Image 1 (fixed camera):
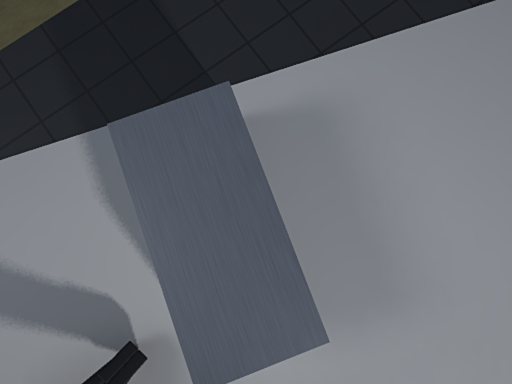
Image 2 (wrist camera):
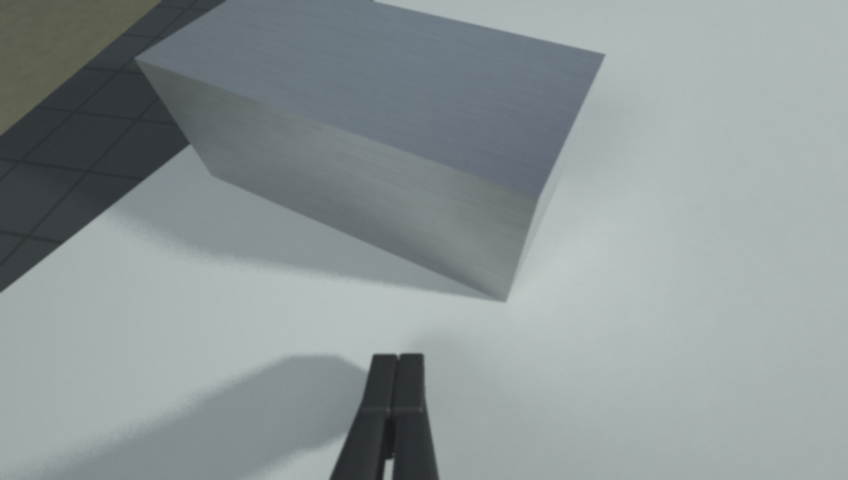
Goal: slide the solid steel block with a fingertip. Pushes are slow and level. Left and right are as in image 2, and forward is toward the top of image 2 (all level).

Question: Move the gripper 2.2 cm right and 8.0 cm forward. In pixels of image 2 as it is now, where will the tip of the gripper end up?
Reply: [462, 168]

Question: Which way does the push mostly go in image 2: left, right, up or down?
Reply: up

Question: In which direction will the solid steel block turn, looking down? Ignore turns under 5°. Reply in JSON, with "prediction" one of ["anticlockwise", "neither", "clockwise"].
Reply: {"prediction": "anticlockwise"}

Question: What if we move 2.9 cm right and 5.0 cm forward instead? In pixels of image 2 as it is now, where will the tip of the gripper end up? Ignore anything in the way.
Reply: [486, 230]
